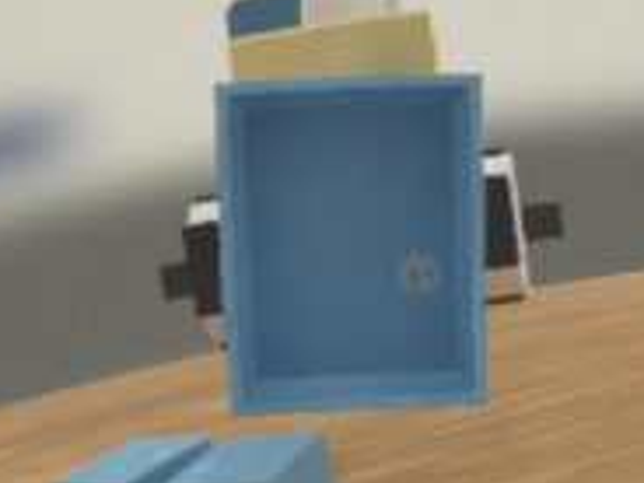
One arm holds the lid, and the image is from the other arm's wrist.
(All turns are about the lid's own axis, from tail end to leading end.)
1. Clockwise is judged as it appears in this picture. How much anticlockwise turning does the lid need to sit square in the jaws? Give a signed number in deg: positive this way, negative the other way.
7
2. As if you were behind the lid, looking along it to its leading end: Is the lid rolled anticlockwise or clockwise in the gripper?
Anticlockwise
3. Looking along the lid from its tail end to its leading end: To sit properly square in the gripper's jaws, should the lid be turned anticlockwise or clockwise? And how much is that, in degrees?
Clockwise, 7°
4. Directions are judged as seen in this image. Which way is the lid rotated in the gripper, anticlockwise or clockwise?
Clockwise
